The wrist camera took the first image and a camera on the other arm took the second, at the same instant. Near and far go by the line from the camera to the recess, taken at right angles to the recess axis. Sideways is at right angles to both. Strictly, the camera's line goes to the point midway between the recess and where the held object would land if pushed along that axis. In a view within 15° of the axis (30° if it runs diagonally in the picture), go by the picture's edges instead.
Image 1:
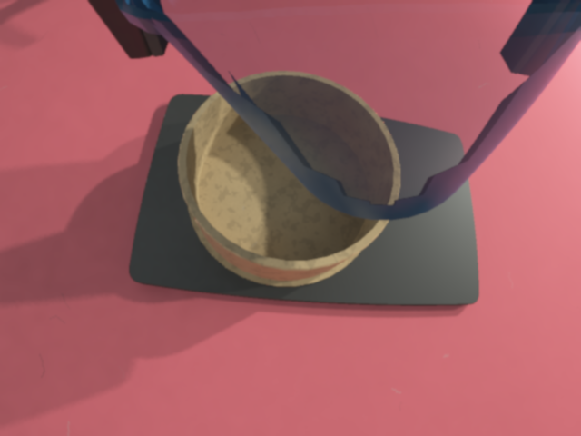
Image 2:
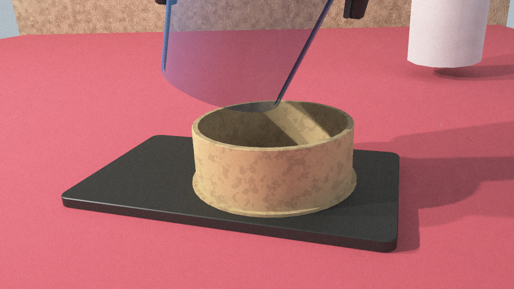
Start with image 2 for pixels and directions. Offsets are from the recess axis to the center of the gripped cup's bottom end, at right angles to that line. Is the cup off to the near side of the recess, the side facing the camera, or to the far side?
far
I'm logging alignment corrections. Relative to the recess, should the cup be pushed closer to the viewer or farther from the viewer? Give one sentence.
It should be pushed closer to the viewer.
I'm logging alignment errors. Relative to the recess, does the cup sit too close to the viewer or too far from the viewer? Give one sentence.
It sits too far from the viewer.
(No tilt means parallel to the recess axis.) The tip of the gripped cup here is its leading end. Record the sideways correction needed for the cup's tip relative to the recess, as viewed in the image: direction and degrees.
Right, 20°
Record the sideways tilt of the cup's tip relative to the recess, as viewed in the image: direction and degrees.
Left, 20°
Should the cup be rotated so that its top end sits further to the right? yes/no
no
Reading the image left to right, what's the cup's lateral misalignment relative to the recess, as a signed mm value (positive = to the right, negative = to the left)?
-21 mm
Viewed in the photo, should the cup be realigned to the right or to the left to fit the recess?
Right
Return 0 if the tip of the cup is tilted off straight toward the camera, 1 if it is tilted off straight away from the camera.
1
